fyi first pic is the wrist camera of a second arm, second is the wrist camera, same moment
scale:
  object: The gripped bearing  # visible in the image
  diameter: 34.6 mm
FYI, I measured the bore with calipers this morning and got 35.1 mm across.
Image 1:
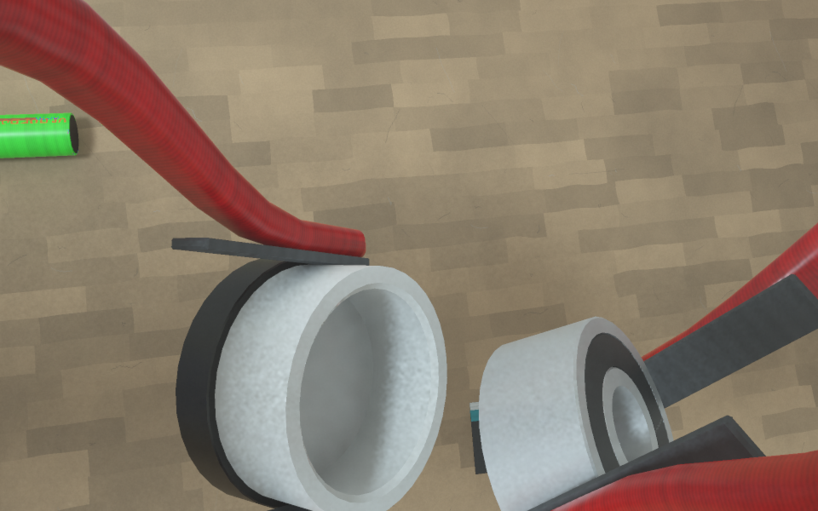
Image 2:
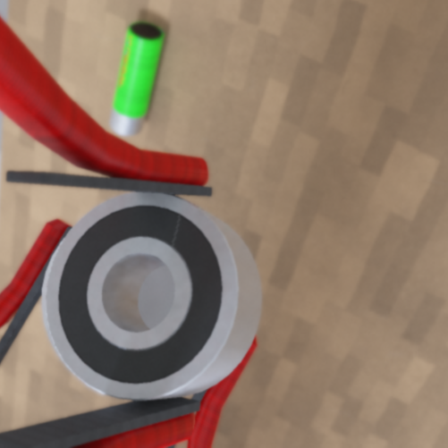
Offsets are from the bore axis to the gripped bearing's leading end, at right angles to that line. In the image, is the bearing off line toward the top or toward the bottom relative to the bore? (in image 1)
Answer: Toward the bottom

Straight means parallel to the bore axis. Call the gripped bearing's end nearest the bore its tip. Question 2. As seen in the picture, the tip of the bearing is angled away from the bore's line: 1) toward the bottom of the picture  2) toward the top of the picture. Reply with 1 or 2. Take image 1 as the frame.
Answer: 1

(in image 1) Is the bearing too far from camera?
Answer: Yes

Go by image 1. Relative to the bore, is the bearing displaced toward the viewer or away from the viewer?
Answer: Away from the viewer
